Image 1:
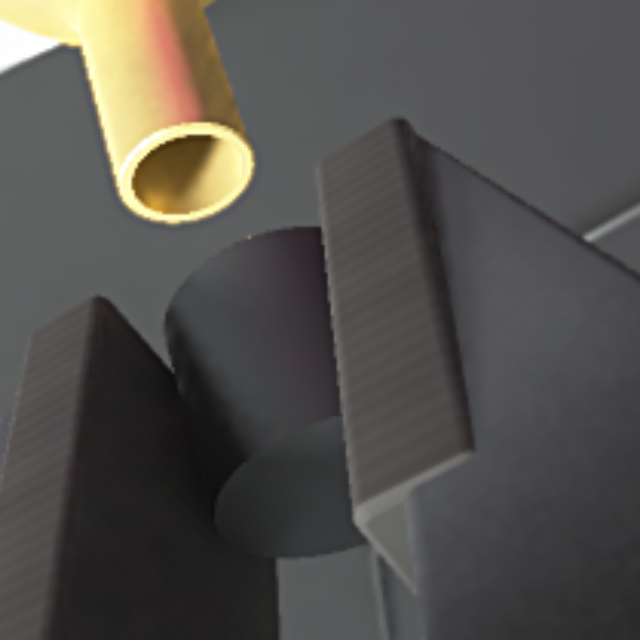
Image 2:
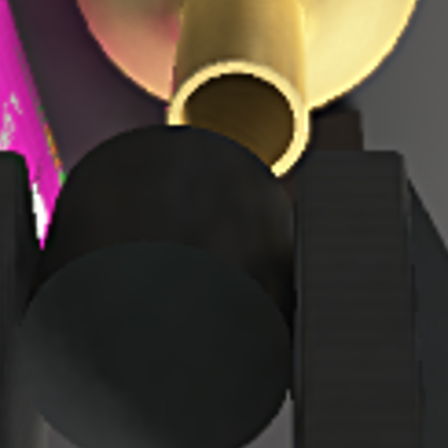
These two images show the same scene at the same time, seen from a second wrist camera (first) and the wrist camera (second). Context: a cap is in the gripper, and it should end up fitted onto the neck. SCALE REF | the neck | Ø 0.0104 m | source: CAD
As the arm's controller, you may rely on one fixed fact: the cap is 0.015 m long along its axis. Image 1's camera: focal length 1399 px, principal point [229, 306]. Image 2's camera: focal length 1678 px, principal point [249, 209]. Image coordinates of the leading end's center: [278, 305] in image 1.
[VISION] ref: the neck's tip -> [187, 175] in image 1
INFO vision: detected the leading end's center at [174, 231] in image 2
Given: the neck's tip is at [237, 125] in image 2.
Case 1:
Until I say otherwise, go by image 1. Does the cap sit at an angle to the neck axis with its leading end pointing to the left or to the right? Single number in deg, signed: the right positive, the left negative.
-1

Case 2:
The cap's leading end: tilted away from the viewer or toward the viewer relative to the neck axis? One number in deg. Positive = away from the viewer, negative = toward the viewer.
1

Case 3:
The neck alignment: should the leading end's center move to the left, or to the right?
Left
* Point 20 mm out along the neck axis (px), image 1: [251, 388]
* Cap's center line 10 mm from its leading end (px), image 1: [318, 424]
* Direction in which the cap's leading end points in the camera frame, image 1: [-0.24, -0.75, 0.62]
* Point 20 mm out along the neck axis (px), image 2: [229, 263]
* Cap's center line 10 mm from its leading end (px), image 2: [162, 314]
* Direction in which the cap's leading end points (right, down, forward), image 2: [0.03, -0.49, 0.87]
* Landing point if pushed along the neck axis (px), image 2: [185, 129]
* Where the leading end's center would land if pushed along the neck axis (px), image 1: [226, 147]

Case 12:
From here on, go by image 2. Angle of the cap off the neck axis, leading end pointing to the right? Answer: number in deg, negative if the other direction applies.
1

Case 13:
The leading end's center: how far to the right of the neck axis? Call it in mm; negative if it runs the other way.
-3.7

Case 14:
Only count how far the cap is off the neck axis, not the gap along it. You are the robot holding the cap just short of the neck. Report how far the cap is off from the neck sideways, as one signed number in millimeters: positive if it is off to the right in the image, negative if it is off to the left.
-3.7 mm
